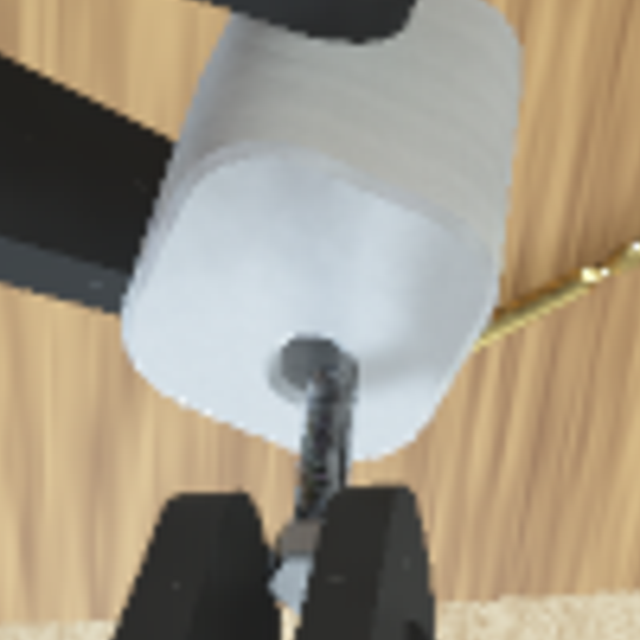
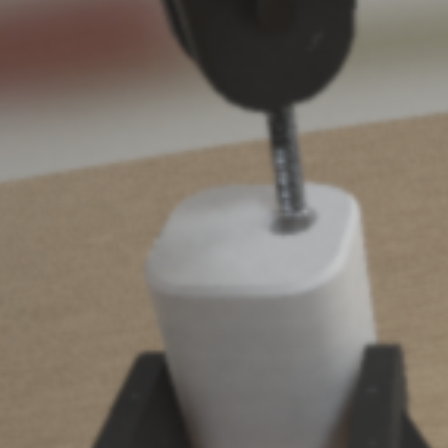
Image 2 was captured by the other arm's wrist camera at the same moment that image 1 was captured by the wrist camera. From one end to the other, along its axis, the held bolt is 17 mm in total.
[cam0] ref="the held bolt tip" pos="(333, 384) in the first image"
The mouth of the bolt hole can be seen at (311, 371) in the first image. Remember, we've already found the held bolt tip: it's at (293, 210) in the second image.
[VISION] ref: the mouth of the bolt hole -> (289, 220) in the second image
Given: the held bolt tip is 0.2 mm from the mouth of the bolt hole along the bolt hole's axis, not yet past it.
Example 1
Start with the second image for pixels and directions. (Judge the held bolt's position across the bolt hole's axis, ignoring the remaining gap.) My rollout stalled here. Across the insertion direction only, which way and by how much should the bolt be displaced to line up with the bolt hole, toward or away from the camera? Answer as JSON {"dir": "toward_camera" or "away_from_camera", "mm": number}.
{"dir": "toward_camera", "mm": 1.4}
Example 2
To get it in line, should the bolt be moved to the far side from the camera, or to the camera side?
To the camera side, 1.4 mm.
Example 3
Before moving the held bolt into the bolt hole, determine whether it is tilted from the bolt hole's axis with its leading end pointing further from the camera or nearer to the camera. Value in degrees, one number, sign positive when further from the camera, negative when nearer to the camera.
-3
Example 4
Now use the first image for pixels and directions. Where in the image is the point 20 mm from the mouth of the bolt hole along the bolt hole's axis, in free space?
(265, 612)
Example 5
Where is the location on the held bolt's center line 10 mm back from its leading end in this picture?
(320, 501)
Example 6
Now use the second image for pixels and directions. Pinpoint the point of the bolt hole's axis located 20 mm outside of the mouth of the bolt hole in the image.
(262, 35)
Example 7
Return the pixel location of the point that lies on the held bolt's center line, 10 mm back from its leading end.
(280, 120)
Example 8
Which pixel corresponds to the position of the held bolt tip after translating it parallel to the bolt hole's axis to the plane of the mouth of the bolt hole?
(293, 212)
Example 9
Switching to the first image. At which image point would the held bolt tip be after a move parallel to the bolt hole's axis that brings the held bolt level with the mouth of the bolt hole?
(334, 381)
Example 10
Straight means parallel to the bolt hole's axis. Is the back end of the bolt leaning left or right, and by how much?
Right, 3°
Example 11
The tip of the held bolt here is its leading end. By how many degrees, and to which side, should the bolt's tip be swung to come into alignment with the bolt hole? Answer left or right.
3 degrees, right
